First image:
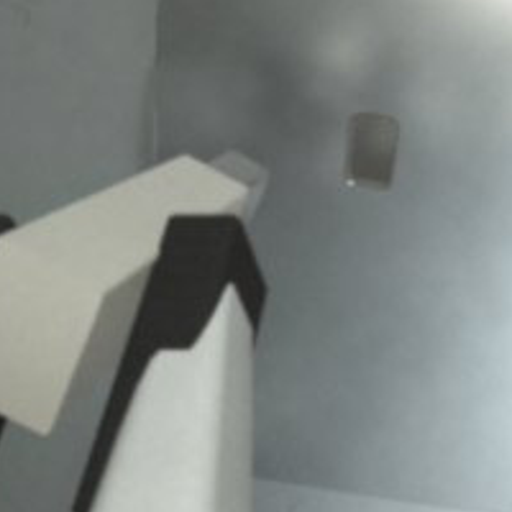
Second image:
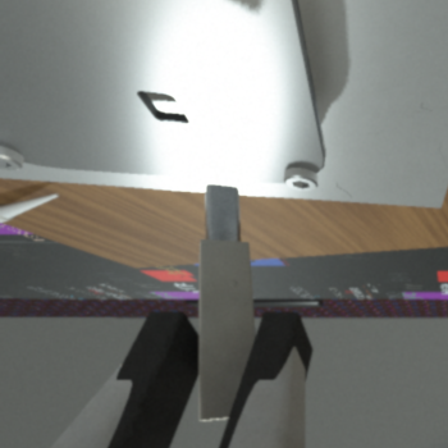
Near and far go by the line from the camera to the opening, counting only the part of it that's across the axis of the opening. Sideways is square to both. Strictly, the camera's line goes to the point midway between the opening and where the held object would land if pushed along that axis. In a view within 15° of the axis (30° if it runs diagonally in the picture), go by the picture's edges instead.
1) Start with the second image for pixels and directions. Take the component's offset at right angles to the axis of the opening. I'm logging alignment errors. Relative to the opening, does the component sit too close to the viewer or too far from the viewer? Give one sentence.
It sits too close to the viewer.
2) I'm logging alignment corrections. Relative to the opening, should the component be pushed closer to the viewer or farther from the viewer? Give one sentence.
It should be pushed farther from the viewer.
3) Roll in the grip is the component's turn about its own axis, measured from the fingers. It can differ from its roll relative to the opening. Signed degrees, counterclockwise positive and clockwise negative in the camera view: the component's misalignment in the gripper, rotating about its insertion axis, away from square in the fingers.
-28°
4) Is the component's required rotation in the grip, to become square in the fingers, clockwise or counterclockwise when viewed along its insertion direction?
Counterclockwise
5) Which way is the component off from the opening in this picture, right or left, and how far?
Right, 8.8 mm
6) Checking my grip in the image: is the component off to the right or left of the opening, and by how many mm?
Right, 8.8 mm
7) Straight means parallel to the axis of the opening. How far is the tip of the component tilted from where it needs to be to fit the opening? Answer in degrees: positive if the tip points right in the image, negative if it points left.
-5°
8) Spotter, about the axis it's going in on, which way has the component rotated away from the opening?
Clockwise
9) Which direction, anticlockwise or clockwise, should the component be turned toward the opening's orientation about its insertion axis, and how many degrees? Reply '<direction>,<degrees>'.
anticlockwise,19
